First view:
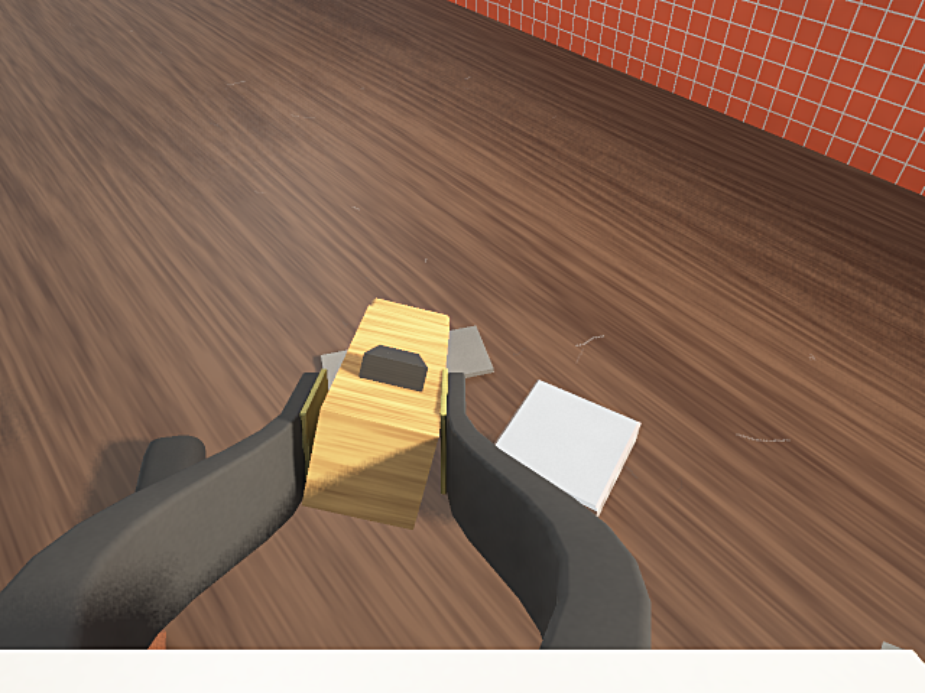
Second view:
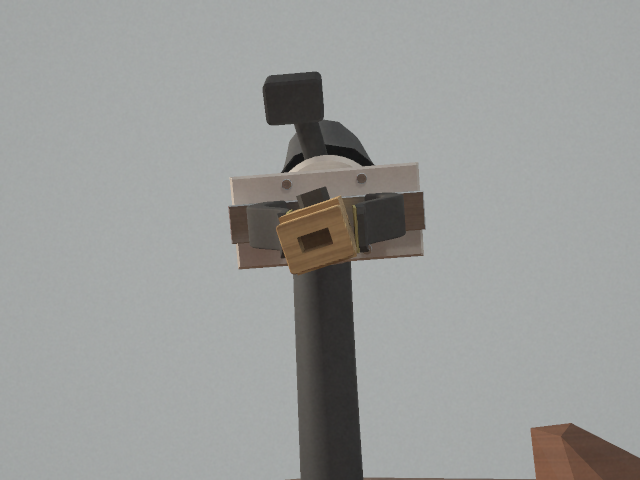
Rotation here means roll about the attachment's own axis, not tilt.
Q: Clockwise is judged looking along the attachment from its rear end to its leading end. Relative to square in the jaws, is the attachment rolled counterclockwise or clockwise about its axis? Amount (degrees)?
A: clockwise, 14 degrees
